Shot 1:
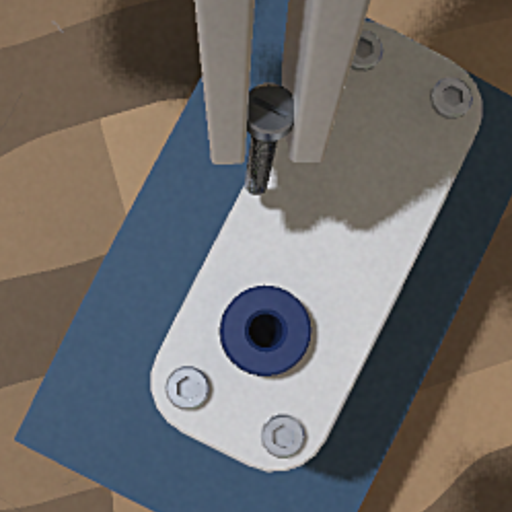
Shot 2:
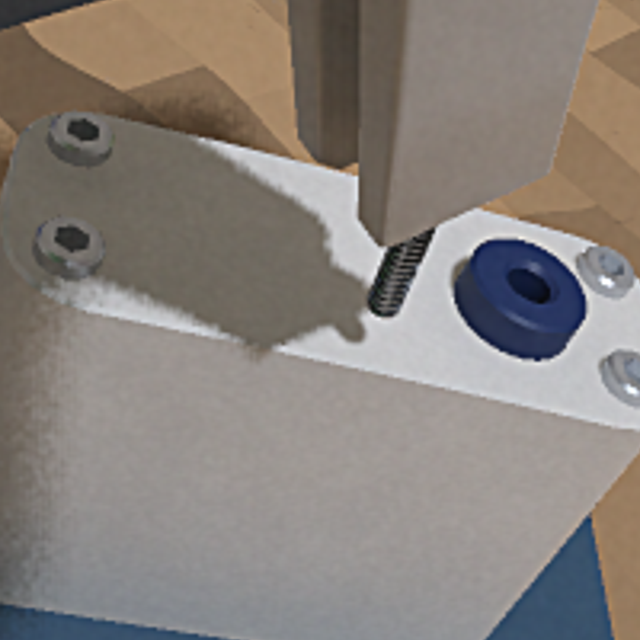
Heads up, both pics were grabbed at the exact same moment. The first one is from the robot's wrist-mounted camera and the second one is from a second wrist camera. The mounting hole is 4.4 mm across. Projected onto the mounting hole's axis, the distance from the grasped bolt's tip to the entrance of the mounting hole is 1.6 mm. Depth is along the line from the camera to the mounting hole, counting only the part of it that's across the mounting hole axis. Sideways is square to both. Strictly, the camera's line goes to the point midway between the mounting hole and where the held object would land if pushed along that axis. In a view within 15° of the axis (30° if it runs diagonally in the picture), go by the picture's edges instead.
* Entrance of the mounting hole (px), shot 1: (266, 330)
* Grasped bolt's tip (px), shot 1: (255, 185)
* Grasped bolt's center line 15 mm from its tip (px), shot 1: (263, 143)
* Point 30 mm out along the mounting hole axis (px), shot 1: (289, 319)
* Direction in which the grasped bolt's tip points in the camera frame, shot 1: [-0.06, 0.12, 0.99]
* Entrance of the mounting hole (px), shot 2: (531, 281)
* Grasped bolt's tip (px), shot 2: (382, 305)
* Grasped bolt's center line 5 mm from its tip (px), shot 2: (400, 264)
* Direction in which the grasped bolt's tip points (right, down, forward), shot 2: [-0.29, 0.51, 0.81]
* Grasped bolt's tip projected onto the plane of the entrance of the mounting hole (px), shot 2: (374, 319)
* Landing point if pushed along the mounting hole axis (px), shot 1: (255, 187)
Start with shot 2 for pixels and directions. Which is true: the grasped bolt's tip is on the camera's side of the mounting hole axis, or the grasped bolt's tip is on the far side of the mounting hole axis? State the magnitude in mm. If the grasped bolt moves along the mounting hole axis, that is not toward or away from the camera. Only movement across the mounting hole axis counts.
16 mm to the camera's side
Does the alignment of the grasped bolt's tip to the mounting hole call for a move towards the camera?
No
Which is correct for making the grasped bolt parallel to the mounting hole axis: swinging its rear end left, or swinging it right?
Right
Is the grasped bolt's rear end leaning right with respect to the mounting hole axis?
No
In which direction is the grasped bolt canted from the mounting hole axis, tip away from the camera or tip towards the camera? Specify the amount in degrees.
6.5 degrees away
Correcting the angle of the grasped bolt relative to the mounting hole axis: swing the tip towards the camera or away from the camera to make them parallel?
Towards
